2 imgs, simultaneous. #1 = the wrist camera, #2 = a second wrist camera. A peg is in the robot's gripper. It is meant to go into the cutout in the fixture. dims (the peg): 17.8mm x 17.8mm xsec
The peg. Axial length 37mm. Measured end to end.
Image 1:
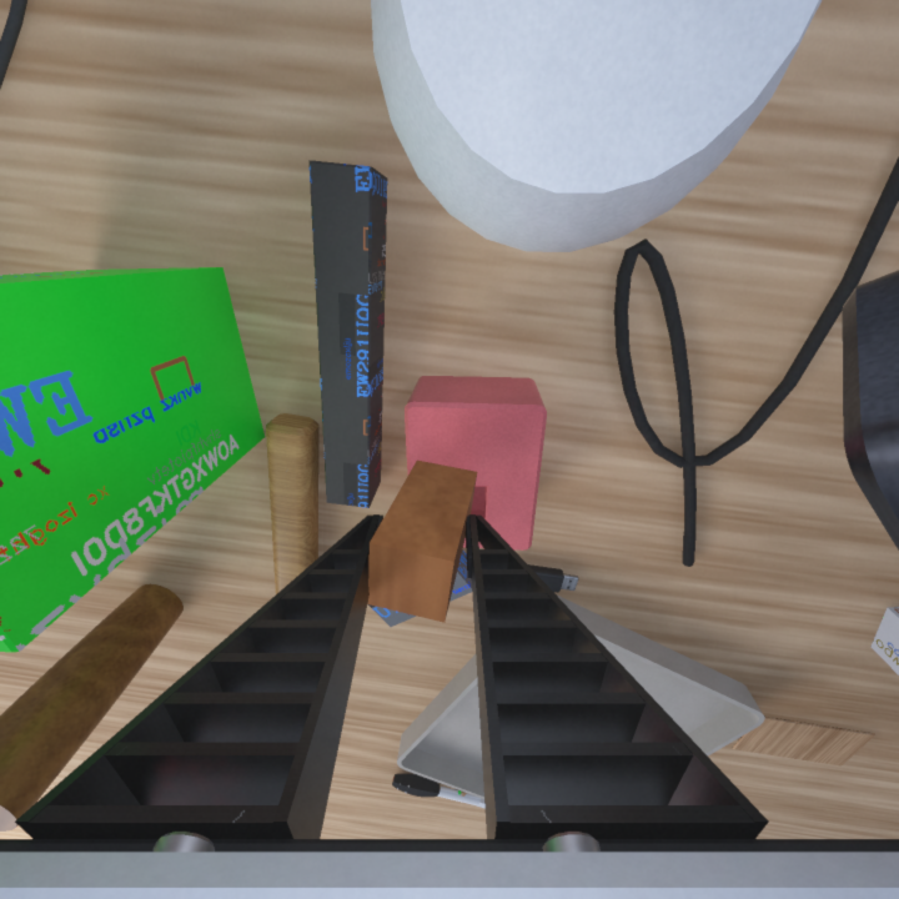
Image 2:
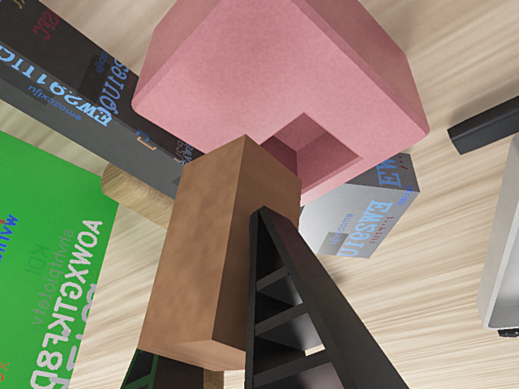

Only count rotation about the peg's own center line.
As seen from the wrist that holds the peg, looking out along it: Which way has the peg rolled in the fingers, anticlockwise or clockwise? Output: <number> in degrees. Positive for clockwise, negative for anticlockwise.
+6
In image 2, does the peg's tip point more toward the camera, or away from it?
away
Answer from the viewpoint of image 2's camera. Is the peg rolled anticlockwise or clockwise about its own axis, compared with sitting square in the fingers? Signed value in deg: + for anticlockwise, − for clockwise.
-6
